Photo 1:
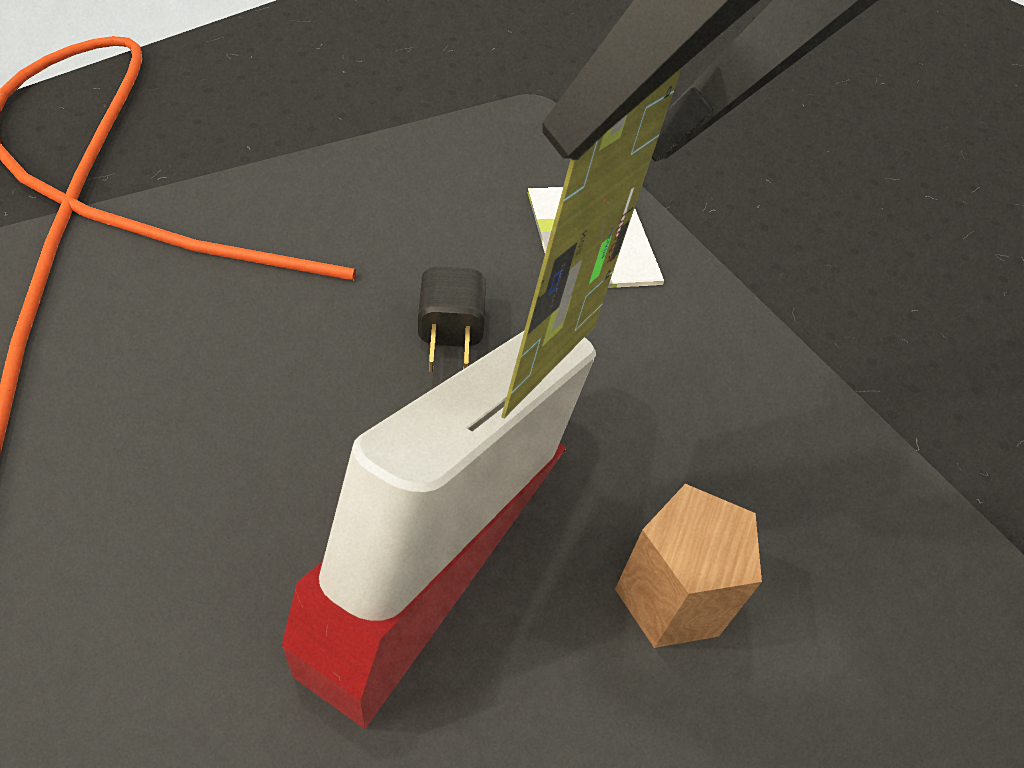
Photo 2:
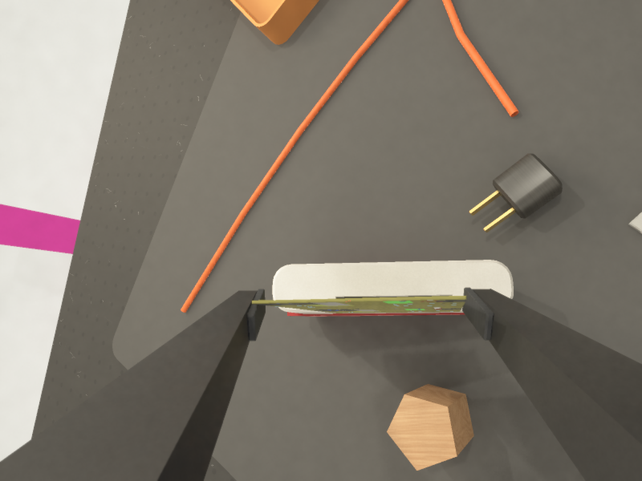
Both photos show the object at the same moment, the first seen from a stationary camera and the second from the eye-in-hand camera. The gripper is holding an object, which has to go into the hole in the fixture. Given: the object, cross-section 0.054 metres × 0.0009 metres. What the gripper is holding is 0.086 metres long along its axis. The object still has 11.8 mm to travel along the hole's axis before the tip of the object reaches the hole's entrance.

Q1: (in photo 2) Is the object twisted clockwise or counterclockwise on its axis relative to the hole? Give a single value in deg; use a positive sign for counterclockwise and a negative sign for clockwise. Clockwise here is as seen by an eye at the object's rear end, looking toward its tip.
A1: 0

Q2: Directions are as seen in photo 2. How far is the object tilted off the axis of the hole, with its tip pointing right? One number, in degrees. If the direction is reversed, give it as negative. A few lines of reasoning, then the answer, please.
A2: Tip at x=395, y=311
50 mm back along its center line: x=376, y=306
If it were straight, that would be at x=403, y=308
The difference has a component of 27.4 px left
At about 3.1 px/mm, that's 27.4 / 3.1 = 8.8 mm
Its rear end leans asin(8.8 / 50) = 10° that way, so its tip points right
So: 10

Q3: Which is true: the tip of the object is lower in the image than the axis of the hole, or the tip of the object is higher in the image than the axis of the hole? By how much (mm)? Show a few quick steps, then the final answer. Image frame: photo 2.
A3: Tip at x=395, y=311, hole at x=393, y=297
Gap along the axis ≈ 11.8 mm
Pushed straight in, it lands at x=394, y=312
Its miss has a component of 14.5 px down in the image
Scale that way ≈ 2.14 px/mm
Offset = 14.5 / 2.14 = 6.8 mm
So: 6.8 mm lower

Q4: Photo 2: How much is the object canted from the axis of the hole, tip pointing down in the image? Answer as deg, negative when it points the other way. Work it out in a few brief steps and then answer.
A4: Tip at x=395, y=311
50 mm back along its center line: x=376, y=306
If it were straight, that would be at x=403, y=308
The difference has a component of 1.7 px up in the image
At about 3.1 px/mm, that's 1.7 / 3.1 = 0.5 mm
Its rear end leans asin(0.5 / 50) = 1° that way, so its tip points down in the image
So: 1

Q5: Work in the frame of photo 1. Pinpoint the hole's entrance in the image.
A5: x=517, y=392

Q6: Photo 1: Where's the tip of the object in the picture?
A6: x=552, y=368

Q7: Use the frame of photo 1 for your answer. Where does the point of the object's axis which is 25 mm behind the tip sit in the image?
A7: x=575, y=291

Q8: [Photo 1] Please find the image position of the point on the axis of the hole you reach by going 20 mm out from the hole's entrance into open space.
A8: x=539, y=331

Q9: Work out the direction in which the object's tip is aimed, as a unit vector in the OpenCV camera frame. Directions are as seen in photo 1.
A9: [-0.21, 0.76, 0.62]

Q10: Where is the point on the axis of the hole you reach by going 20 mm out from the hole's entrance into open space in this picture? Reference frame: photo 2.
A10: x=395, y=295

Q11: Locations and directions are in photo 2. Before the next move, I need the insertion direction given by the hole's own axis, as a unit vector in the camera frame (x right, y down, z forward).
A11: [0.13, 0.19, 0.97]

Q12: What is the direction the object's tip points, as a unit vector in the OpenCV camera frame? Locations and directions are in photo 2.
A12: [0.30, 0.20, 0.93]

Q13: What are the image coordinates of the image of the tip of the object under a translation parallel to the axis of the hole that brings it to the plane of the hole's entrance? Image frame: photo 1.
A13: x=538, y=403
